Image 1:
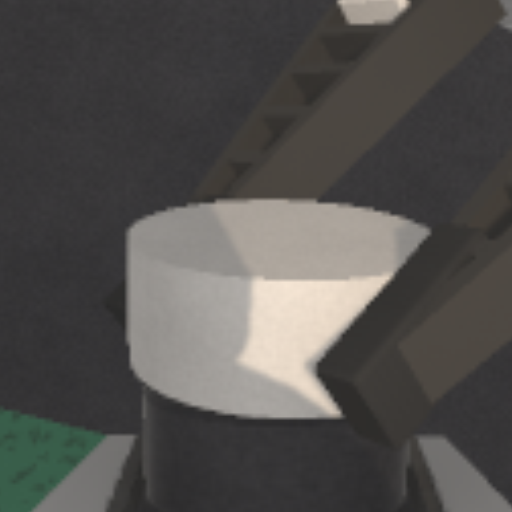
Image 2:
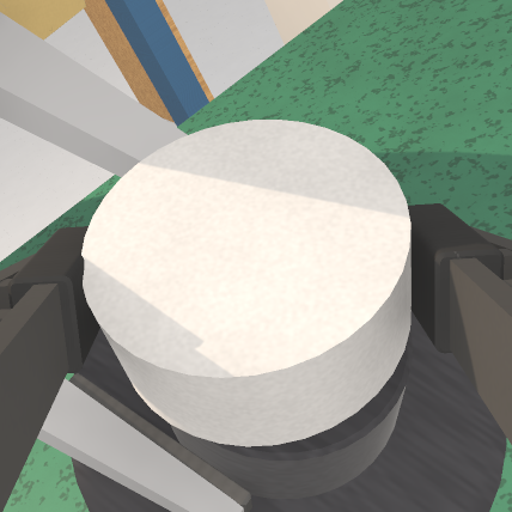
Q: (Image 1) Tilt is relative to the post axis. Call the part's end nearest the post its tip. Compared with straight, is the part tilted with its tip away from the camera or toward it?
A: It's tilted with its tip away from the camera.
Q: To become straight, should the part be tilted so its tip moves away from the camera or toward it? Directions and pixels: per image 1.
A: It should be tilted so its tip moves toward the camera.
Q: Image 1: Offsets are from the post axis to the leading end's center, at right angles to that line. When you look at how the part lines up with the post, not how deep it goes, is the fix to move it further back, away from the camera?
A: Yes
